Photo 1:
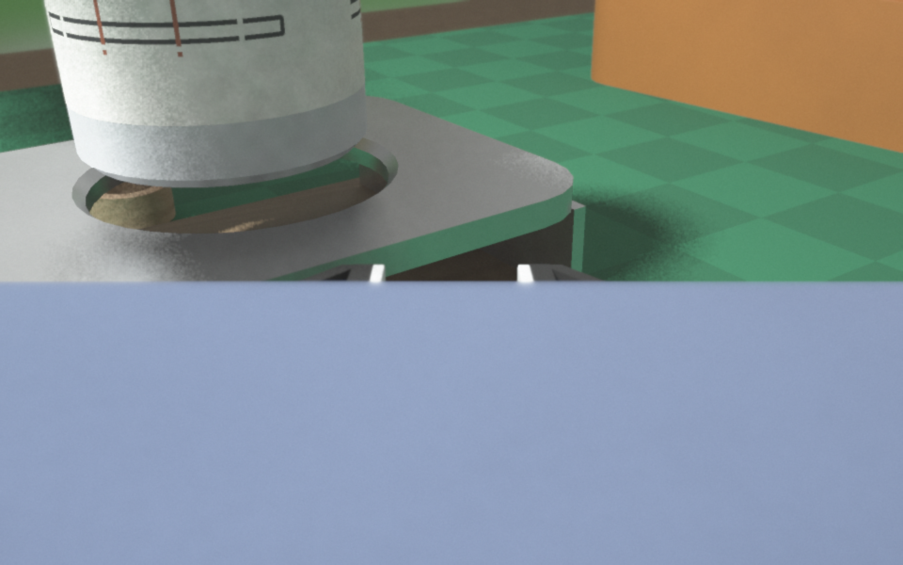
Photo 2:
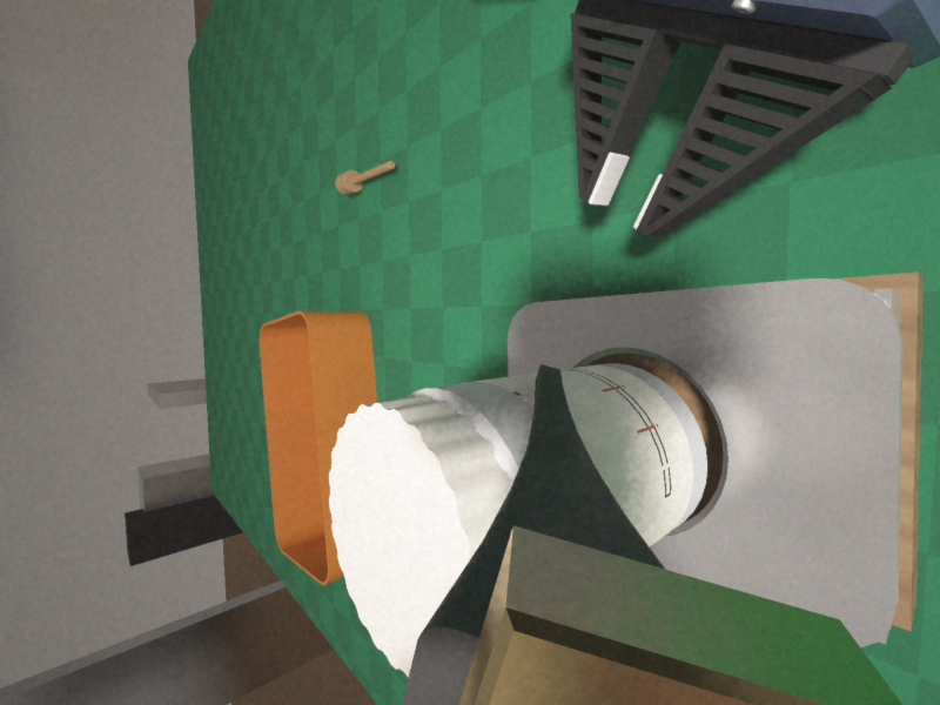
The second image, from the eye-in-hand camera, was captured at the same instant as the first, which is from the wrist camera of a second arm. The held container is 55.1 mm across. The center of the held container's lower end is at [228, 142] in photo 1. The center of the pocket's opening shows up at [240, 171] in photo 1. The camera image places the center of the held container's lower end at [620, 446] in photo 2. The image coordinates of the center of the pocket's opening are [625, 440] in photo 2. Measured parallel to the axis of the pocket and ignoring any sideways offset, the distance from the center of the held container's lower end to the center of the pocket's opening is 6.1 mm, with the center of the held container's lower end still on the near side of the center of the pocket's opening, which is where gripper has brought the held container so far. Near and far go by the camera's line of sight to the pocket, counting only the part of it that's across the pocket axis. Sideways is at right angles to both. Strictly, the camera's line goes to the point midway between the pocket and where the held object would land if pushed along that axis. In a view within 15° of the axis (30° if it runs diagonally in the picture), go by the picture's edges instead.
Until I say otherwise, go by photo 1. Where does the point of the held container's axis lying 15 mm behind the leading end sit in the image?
[217, 66]
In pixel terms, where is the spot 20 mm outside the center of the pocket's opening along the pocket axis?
[227, 71]
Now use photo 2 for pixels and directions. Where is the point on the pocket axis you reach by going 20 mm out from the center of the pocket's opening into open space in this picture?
[591, 452]
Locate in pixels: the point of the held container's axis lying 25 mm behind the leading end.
[574, 464]
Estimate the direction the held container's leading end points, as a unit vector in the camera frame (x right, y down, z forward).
[0.75, -0.06, 0.66]
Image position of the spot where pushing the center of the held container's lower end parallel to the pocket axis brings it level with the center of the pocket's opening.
[629, 443]
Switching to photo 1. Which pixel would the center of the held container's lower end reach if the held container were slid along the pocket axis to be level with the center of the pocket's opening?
[232, 172]
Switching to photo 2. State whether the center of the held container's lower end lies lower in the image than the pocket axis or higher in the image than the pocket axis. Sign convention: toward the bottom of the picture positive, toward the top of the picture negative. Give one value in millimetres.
+1.3
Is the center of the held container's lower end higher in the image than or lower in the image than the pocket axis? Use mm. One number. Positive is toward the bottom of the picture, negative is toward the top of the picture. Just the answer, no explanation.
+1.3
